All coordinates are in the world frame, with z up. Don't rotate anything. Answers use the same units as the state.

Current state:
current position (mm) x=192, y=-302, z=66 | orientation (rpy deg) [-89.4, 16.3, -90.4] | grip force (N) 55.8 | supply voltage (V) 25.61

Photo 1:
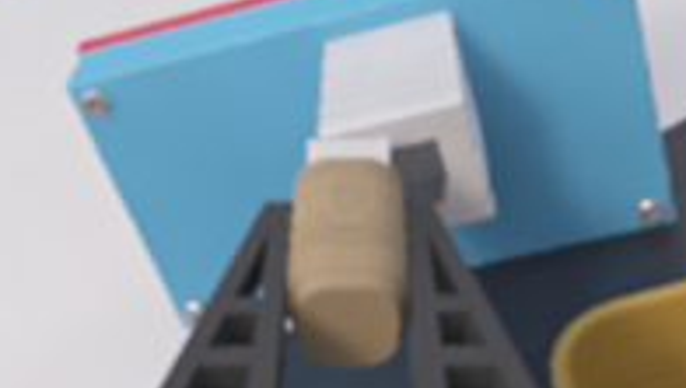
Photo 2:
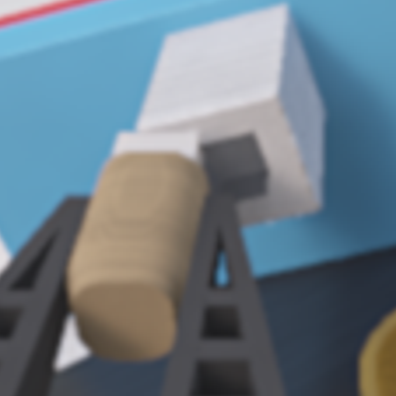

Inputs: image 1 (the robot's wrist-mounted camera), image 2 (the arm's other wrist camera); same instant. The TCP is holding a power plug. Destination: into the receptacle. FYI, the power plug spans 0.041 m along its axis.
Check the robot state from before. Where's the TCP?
x=192, y=-302, z=66
